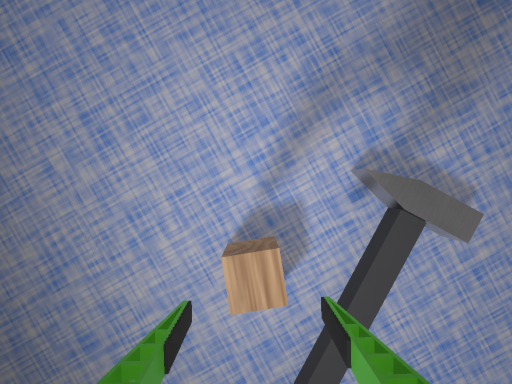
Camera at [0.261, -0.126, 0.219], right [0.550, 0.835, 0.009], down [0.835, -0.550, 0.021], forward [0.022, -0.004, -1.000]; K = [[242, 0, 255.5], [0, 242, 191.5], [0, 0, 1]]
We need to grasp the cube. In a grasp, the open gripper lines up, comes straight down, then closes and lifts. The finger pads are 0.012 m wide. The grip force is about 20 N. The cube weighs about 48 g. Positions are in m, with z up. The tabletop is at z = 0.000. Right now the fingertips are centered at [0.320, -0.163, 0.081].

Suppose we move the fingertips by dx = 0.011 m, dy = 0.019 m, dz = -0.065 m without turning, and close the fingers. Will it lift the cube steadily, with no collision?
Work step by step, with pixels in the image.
Open fingertips: [237, 269] and [325, 267]
Their height above the table: 0.016 m
Way in: a finger hits the cube at [234, 290].
Answer: No.

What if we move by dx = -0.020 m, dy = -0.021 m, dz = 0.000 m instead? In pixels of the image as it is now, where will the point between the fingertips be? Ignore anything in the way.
[207, 300]

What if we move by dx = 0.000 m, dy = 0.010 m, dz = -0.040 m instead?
[267, 274]
